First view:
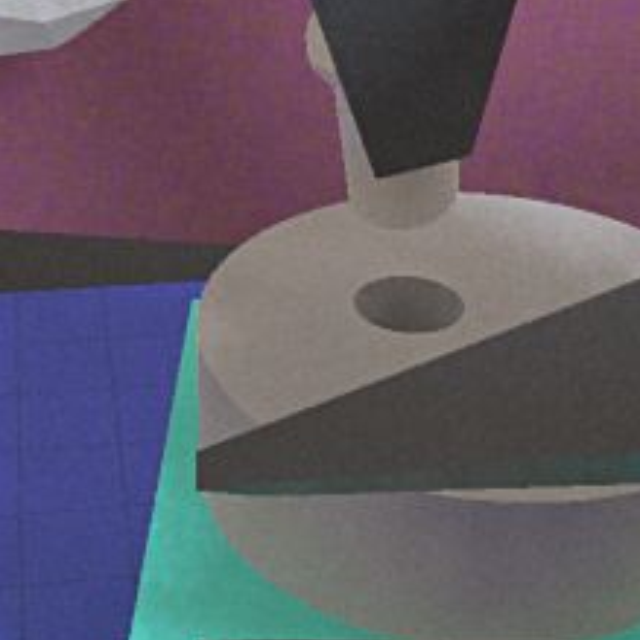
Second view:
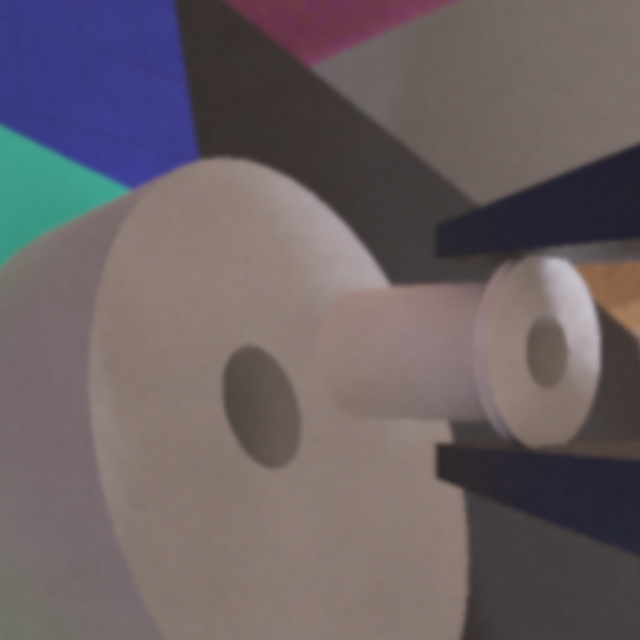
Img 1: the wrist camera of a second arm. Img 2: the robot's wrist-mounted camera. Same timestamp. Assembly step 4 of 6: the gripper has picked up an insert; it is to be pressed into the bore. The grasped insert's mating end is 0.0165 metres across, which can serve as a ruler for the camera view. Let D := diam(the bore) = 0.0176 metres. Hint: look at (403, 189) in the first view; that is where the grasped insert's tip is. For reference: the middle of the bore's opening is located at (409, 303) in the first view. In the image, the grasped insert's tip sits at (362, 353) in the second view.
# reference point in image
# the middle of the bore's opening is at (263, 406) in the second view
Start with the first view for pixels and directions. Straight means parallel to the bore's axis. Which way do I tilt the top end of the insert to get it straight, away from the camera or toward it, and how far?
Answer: Away from the camera, 19 degrees
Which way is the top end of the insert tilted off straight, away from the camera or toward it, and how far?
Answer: Toward the camera, 19 degrees
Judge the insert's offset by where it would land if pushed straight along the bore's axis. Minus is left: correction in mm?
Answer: 3 mm
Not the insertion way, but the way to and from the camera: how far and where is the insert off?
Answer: 2 mm too far from the camera
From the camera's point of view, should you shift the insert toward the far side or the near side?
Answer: The near side
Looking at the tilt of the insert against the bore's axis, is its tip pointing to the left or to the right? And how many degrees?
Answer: Right, 8°
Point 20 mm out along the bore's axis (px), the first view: (421, 185)
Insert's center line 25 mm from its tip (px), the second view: (522, 351)
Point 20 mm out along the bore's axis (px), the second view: (385, 367)
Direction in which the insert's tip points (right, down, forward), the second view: [-0.81, 0.00, 0.59]
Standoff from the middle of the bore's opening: 18 mm
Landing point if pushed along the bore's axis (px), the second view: (251, 390)
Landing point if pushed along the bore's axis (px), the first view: (393, 297)
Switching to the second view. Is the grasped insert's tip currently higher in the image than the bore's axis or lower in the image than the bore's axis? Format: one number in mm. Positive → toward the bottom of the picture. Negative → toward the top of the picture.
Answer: -3
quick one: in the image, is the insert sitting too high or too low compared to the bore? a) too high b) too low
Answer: a
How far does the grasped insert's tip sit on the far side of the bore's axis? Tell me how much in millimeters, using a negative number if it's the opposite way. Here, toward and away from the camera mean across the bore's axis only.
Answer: -2
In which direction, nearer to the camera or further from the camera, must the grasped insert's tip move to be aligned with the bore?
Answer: Further
